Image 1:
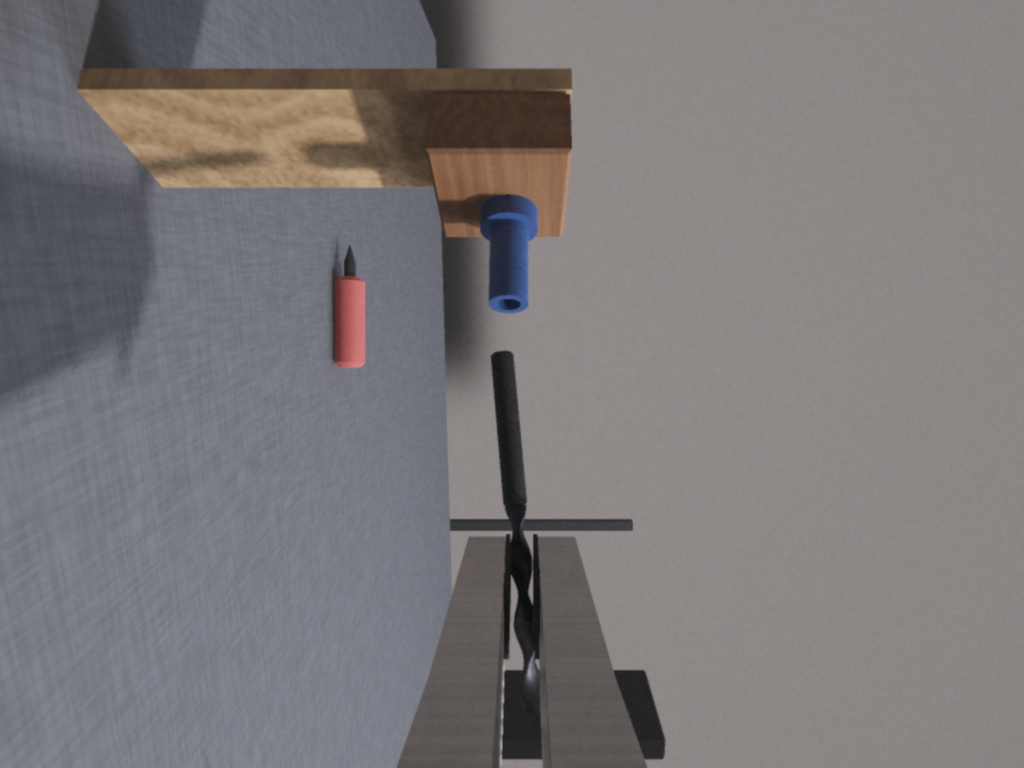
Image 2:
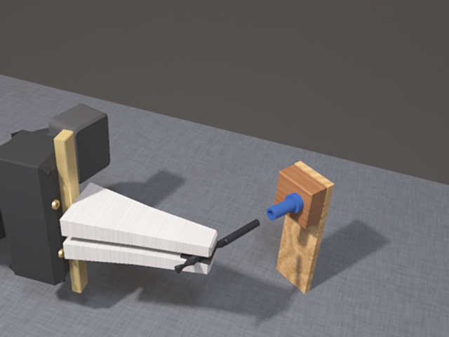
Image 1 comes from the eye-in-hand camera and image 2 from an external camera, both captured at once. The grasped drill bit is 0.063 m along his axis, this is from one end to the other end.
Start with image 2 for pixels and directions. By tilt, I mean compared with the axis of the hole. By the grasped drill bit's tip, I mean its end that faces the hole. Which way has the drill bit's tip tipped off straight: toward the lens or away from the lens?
Away from the lens, by 10°.
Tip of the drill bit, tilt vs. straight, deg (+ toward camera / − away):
-10°
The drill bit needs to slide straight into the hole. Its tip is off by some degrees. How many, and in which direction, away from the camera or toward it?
10 degrees, away from the camera.
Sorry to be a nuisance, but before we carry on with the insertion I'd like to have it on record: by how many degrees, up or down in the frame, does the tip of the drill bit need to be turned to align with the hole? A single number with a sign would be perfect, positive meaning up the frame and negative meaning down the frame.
-3°
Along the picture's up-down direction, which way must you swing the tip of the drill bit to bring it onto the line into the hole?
Downward
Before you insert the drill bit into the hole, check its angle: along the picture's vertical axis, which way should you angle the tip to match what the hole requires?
Down
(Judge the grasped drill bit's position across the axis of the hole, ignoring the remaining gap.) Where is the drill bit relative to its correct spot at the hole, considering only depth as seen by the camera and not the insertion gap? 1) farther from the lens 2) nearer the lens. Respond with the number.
1
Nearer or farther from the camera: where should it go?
nearer
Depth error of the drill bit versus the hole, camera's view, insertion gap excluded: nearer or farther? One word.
farther
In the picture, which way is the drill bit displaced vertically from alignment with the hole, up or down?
Down
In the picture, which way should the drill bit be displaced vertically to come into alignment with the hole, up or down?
Up
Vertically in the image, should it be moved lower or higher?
Higher
